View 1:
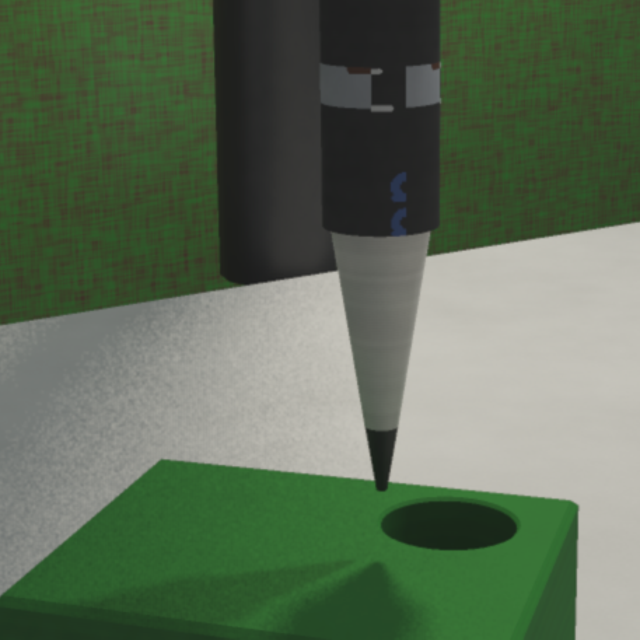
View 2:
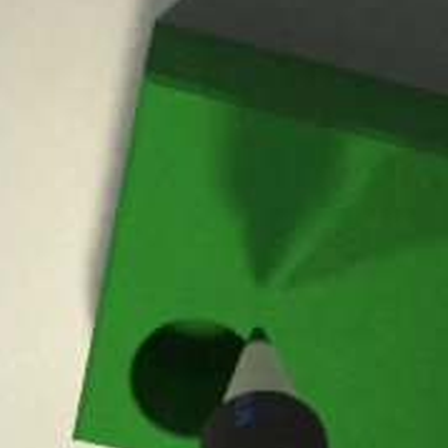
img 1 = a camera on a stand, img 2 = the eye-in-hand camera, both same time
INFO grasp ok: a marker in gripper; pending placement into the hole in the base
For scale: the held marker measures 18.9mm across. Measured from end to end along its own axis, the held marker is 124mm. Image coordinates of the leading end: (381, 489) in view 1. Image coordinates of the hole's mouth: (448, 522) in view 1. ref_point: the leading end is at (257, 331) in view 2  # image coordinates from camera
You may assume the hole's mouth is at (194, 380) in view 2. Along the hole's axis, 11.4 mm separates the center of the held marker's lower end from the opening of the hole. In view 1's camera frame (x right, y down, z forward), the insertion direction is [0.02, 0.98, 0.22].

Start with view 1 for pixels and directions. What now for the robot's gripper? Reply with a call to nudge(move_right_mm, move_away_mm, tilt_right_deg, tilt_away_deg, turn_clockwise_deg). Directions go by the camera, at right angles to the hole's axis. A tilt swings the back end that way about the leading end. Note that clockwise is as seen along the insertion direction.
nudge(11.4, 14.2, 0, 0, 0)
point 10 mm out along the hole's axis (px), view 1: (448, 468)
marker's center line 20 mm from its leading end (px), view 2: (260, 378)
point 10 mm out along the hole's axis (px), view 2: (193, 403)
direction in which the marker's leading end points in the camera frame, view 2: [-0.02, -0.54, 0.84]
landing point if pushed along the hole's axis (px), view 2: (256, 307)
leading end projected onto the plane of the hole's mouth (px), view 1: (381, 553)

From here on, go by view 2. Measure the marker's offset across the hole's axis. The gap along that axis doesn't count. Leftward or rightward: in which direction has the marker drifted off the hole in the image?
Rightward

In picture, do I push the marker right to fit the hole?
No
